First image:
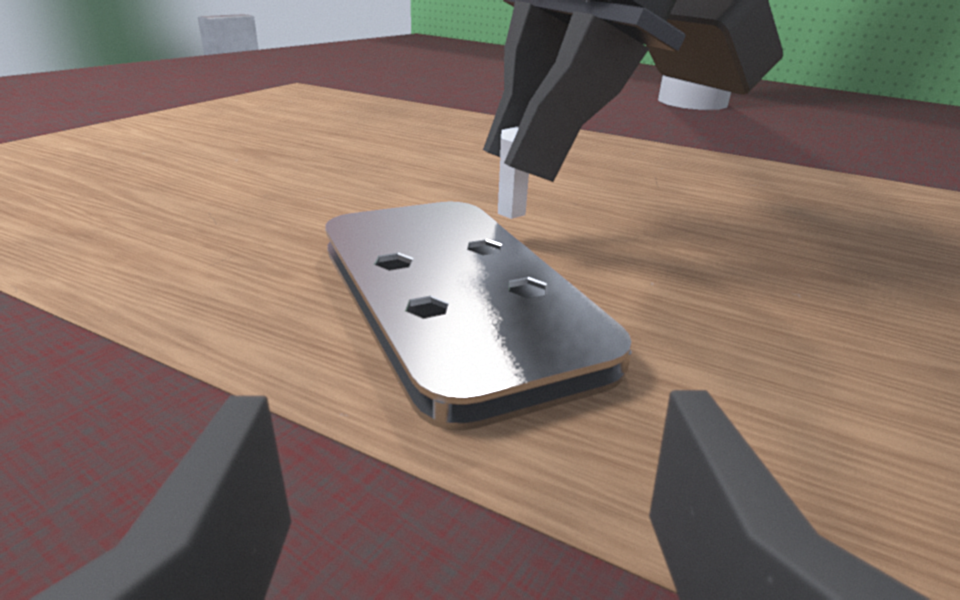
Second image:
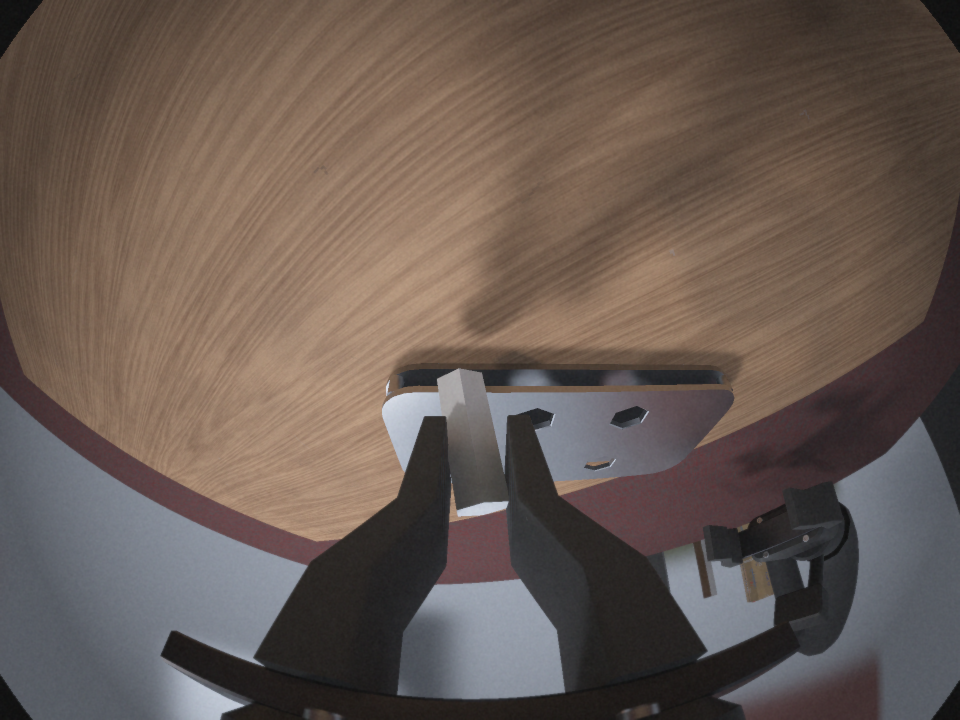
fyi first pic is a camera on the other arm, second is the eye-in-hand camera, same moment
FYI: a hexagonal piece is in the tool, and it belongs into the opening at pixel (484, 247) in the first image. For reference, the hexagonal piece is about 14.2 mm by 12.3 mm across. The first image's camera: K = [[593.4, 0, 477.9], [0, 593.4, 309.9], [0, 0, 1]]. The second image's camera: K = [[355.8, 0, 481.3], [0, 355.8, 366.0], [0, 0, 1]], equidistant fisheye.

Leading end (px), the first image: (511,210)
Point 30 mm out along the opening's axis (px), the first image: (488,174)
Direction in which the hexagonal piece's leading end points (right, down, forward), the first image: [-0.02, 0.74, 0.67]
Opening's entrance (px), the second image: (534,420)
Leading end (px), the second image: (459,382)
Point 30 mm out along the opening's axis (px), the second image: (542,503)
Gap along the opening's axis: 3.4 mm
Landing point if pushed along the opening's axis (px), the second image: (460,373)
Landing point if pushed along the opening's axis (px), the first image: (511,217)

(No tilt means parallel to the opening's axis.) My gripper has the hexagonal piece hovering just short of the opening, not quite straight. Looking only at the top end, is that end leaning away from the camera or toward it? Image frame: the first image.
Toward the camera.

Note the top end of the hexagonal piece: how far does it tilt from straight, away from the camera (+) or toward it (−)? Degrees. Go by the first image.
-11°

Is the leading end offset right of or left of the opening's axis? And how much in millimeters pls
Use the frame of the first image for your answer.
10.6 mm right

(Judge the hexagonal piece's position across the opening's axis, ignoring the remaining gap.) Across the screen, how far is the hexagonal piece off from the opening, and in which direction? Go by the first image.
10.6 mm to the right

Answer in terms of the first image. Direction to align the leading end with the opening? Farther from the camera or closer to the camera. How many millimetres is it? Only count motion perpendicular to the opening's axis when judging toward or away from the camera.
33.7 mm closer

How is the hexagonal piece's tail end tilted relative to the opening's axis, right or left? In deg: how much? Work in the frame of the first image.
1° left

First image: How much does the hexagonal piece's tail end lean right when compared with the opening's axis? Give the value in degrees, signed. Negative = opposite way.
-1
